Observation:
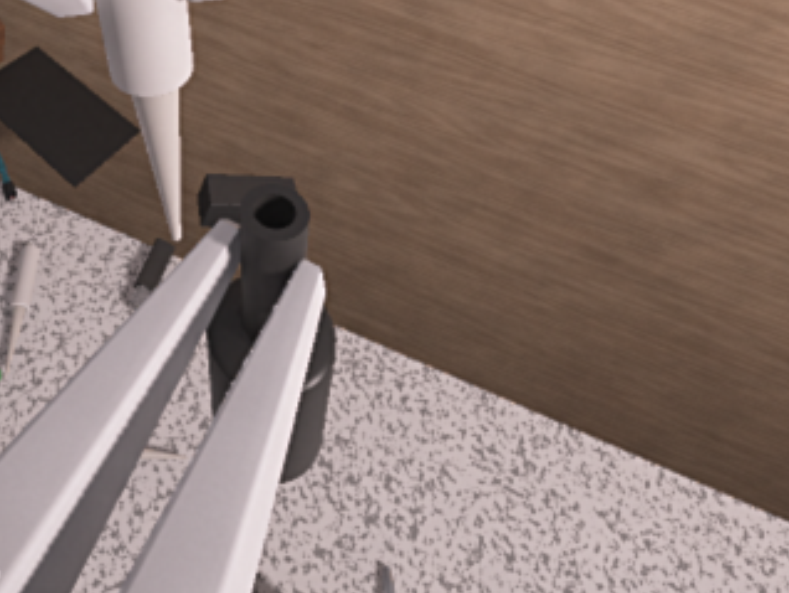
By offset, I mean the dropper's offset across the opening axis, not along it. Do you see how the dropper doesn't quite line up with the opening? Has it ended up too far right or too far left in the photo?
It's ended up too far left.

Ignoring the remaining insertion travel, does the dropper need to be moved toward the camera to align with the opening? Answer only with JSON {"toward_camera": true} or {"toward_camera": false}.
{"toward_camera": false}
